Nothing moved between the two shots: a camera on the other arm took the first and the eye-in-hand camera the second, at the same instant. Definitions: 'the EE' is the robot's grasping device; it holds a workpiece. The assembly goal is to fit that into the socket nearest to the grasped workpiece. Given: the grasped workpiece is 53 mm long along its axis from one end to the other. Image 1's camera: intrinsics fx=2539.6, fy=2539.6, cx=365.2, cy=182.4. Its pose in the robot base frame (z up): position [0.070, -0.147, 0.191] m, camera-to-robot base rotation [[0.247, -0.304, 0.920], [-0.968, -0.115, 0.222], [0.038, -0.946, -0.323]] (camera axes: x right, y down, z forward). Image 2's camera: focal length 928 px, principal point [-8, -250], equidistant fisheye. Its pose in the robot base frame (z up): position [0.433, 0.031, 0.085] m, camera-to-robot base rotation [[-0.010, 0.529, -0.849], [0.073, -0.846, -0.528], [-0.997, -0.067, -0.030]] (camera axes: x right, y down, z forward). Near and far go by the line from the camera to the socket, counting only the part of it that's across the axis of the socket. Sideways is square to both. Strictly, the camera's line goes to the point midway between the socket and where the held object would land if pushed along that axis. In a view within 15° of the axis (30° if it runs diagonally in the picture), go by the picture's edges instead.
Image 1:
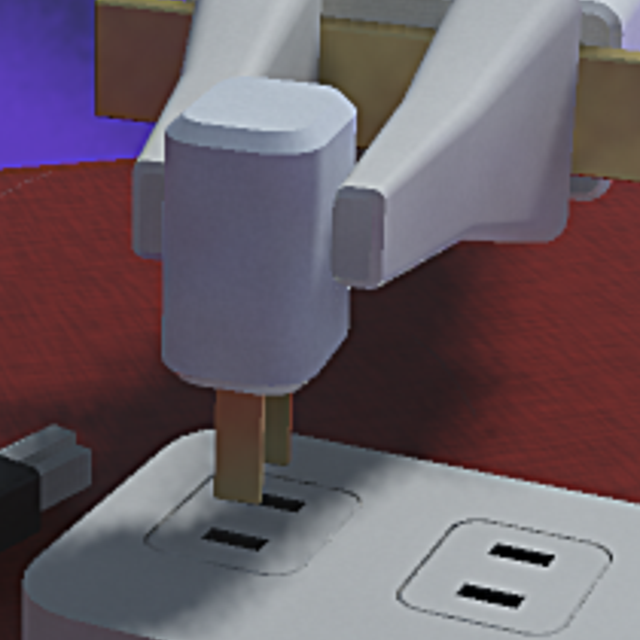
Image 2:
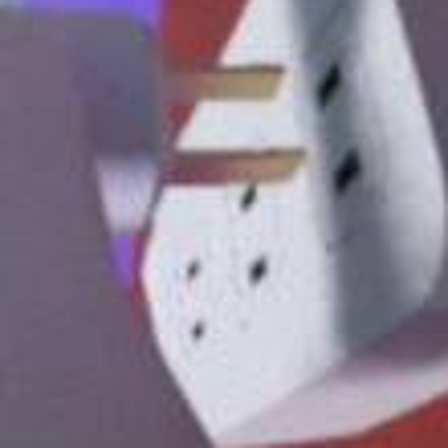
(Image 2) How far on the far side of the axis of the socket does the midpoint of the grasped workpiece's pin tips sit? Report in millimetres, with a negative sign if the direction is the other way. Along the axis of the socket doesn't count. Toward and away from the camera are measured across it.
1
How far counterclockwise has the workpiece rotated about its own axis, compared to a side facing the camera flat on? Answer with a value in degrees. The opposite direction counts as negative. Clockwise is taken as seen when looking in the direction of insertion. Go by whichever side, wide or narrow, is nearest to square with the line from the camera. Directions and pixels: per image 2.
34.0
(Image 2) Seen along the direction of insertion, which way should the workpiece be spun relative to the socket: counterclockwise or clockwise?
It should be spun clockwise.
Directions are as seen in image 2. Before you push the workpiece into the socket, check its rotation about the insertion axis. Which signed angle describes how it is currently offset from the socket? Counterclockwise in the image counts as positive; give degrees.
+6.3°
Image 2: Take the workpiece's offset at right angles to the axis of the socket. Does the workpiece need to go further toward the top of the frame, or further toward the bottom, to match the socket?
Further toward the bottom
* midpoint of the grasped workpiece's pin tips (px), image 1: [252, 481]
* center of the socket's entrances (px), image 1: [255, 520]
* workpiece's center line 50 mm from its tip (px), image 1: [262, 127]
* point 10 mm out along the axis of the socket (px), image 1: [256, 453]
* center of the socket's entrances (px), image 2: [337, 128]
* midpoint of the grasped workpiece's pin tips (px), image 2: [289, 122]
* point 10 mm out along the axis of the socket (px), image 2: [263, 131]
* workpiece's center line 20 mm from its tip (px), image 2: [133, 124]
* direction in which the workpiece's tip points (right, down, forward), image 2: [1.00, 0.07, 0.03]
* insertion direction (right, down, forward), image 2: [1.00, 0.07, 0.03]
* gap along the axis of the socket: 6 mm
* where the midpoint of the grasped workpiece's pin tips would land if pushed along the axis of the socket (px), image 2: [335, 121]
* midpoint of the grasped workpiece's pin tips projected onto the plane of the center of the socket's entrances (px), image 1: [251, 523]
